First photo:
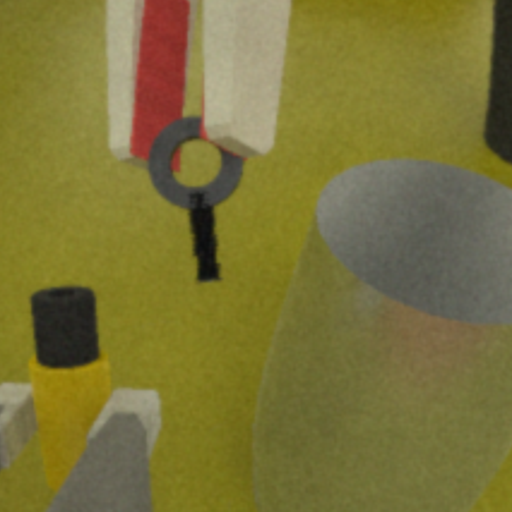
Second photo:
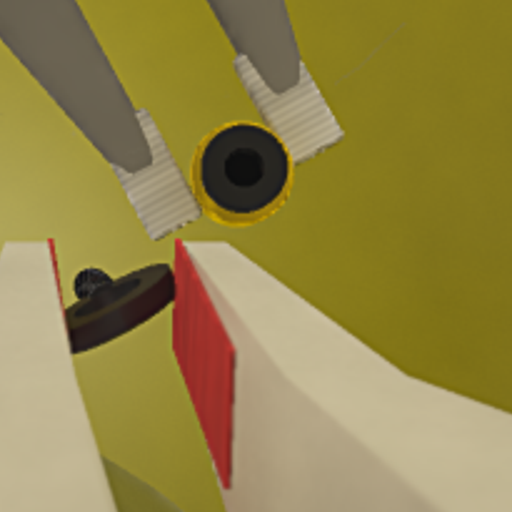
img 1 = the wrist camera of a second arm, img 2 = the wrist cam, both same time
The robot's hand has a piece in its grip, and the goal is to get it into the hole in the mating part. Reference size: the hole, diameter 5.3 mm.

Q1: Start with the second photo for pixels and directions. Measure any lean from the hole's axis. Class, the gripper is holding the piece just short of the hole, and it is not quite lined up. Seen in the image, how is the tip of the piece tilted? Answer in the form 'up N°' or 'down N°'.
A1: up 6°

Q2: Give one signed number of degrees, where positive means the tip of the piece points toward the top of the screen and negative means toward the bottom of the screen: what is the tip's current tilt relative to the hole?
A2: 6

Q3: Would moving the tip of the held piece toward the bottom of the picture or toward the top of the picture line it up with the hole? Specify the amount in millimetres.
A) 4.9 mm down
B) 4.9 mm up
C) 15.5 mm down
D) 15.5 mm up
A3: D

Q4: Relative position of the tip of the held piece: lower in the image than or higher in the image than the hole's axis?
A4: Lower

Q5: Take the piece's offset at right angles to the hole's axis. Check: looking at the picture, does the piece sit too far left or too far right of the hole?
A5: Too far left

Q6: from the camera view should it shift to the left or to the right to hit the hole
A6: to the right
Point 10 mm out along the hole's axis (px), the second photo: (246, 162)
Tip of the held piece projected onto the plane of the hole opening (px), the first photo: (209, 288)
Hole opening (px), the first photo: (62, 292)
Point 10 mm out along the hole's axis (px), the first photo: (58, 234)

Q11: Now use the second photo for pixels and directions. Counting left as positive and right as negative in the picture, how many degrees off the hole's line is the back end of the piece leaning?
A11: -11°
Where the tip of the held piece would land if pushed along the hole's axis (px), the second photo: (92, 285)
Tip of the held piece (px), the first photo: (209, 281)
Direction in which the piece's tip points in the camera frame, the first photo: [0.12, 0.99, 0.04]
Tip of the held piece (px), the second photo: (91, 285)
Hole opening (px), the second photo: (244, 167)
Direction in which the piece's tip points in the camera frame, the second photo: [-0.06, -0.03, 1.00]

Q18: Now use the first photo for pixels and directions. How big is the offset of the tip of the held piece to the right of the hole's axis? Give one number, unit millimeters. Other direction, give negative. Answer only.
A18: 25.4

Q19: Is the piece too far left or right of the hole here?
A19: right
